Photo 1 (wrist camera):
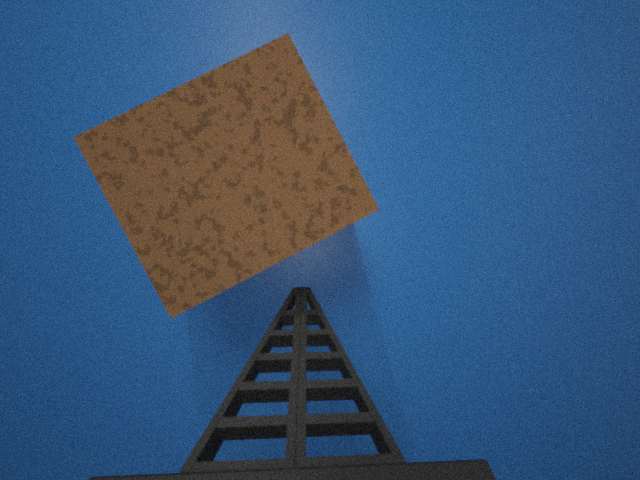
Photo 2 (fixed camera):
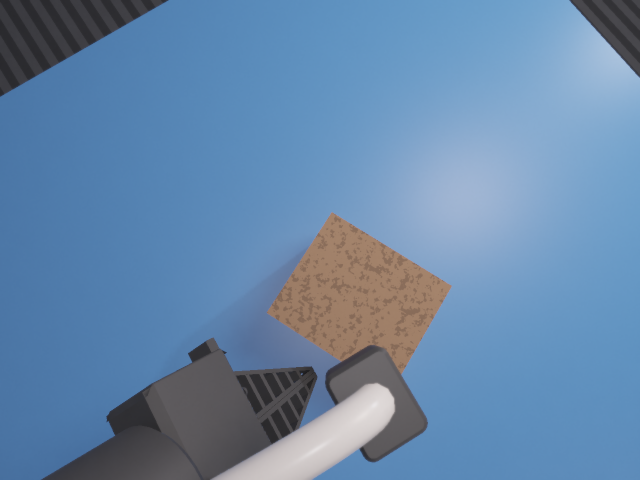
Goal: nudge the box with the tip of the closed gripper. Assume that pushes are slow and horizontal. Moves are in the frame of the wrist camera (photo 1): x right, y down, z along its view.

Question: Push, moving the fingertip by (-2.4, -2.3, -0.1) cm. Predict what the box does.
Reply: It slides, and turns clockwise by about 10° (seen from above).

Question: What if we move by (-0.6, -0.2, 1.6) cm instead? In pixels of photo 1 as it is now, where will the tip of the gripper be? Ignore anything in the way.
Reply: (294, 282)

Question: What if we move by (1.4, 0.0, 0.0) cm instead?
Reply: (329, 291)
